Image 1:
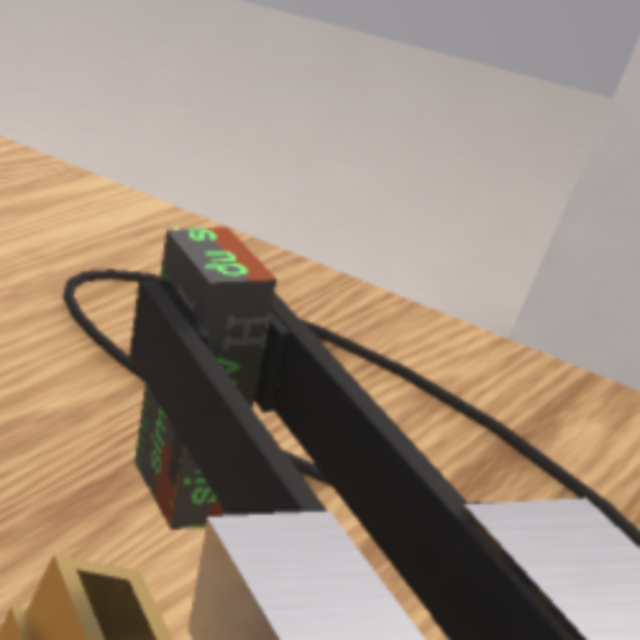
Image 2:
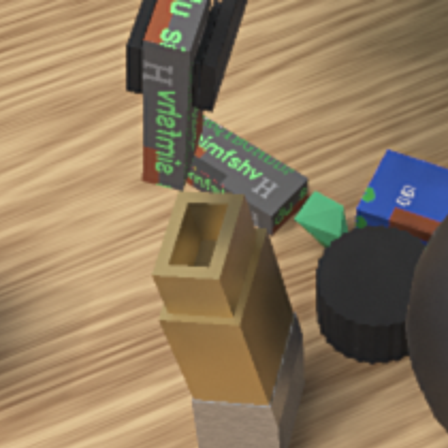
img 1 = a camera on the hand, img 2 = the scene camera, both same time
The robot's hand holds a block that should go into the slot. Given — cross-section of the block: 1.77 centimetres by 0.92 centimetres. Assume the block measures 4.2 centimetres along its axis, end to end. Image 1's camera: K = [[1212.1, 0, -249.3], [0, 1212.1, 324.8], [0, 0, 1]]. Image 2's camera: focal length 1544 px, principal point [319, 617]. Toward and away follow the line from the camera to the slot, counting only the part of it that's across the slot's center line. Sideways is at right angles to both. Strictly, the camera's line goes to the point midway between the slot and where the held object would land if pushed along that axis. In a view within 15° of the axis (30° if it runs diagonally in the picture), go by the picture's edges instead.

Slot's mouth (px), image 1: [118, 610]
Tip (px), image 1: [180, 493]
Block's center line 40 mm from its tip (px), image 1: [217, 265]
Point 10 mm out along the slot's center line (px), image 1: [142, 565]
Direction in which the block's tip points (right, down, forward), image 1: [0.04, 0.88, 0.48]
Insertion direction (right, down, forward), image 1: [-0.26, 0.85, 0.45]
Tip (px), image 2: [172, 155]
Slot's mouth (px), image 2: [198, 234]
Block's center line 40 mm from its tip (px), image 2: [178, 20]
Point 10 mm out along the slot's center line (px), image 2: [187, 205]
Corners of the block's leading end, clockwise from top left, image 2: [162, 119], [202, 129], [183, 191], [142, 181]
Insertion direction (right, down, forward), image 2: [0.18, 0.44, 0.88]
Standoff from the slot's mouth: 25.4 mm
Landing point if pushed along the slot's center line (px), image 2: [201, 231]
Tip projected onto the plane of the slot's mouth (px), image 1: [116, 613]

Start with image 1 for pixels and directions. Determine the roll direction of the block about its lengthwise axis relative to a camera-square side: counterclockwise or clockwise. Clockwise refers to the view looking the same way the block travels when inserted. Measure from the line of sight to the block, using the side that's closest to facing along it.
Counterclockwise

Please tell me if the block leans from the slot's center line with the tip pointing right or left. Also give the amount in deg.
Right, 14.3 degrees

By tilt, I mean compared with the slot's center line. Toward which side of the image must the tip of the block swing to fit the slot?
Left

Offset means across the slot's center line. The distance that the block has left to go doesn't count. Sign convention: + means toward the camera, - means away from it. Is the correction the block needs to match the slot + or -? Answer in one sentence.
The correction is -.

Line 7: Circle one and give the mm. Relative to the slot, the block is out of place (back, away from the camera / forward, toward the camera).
Forward, toward the camera, 0.9 mm

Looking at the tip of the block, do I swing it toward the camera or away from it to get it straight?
Toward

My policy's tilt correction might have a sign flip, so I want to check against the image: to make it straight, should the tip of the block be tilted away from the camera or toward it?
The tip should be tilted toward the camera.

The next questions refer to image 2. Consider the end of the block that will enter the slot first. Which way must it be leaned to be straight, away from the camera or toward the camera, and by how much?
Toward the camera, 8.8°

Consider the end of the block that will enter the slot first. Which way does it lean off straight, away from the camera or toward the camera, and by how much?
Away from the camera, 8.8°
